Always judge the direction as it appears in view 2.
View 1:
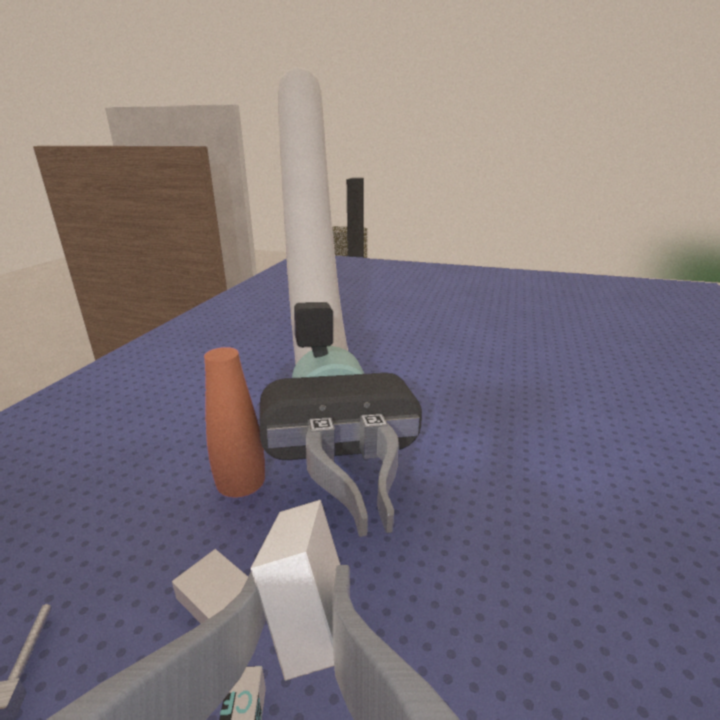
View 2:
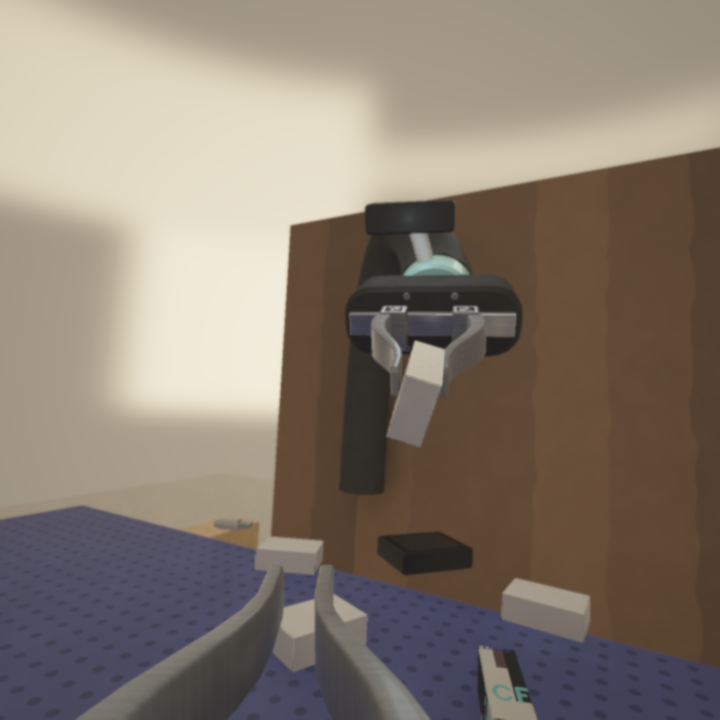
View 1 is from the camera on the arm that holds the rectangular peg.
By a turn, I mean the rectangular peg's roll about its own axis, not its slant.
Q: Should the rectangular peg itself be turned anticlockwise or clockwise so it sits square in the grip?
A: Anticlockwise
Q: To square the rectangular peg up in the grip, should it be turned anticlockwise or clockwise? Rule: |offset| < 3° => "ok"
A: Anticlockwise
